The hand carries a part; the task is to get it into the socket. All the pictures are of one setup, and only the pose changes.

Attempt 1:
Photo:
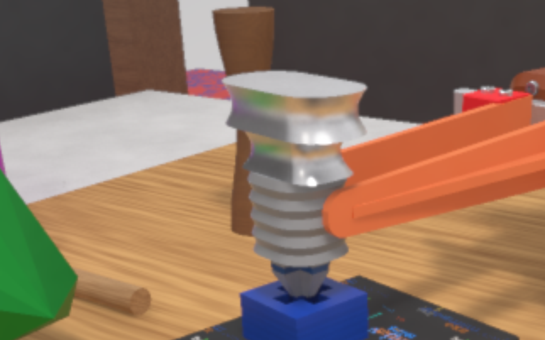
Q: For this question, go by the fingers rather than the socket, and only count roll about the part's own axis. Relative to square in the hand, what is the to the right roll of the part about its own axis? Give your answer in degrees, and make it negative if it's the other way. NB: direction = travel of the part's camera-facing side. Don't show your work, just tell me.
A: 0
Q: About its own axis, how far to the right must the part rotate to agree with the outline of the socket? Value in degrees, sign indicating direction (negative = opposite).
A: 0
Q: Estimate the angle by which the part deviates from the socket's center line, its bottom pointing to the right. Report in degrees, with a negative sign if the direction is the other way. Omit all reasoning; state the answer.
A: 0
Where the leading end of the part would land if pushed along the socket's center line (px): (303, 293)

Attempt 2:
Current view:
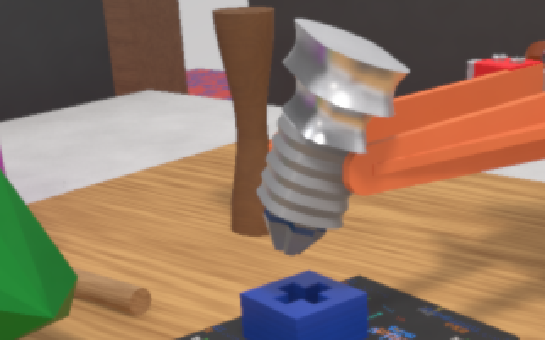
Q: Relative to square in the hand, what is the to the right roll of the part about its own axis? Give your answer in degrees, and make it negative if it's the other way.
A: -22
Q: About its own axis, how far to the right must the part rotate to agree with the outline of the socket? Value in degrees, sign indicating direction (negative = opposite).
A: 23
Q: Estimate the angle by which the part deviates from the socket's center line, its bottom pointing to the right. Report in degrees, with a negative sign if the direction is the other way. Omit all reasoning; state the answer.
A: -19
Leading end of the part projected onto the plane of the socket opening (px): (288, 291)

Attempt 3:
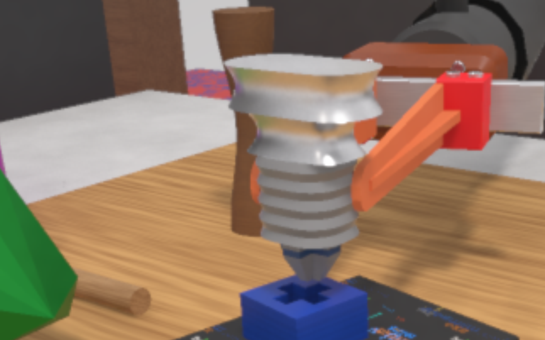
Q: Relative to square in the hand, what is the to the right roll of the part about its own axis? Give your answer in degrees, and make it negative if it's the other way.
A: -19
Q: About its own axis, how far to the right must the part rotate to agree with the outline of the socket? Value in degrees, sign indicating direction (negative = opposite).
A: -12
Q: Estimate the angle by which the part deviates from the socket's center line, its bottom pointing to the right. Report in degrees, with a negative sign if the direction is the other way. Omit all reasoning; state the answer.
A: 0
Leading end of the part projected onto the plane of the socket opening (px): (312, 292)
